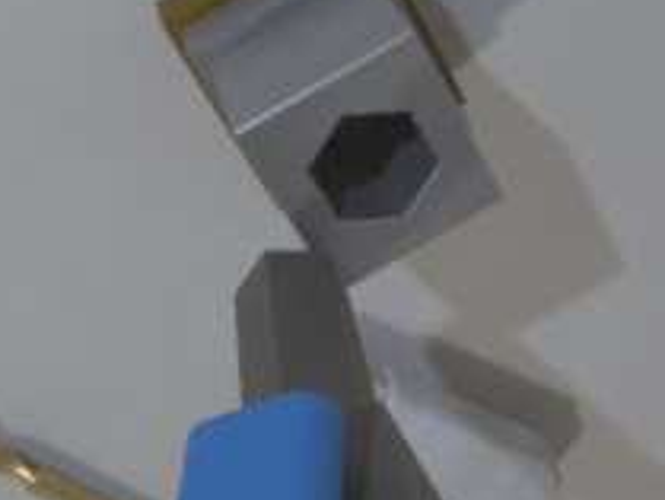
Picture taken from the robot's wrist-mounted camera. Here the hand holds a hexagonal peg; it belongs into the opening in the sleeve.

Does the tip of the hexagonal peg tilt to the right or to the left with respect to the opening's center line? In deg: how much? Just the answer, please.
Right, 3 degrees
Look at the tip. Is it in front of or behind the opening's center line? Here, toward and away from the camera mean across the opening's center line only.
Behind
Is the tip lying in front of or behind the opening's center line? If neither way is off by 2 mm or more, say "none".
Behind
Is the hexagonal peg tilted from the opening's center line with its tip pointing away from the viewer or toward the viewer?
Away
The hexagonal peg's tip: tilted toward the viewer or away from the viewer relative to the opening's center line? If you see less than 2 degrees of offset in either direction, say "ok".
Away
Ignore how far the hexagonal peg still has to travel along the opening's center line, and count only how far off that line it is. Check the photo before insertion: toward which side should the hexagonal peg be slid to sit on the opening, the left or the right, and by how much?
The right, 14.4 mm
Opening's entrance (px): (374, 168)
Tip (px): (292, 296)
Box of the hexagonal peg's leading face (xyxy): [237, 249, 346, 340]
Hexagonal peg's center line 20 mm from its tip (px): (305, 376)
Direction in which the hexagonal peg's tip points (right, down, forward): [-0.12, -0.13, 0.98]
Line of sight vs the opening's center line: 29 degrees
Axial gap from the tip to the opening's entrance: 2.2 mm
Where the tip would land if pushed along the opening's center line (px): (288, 286)
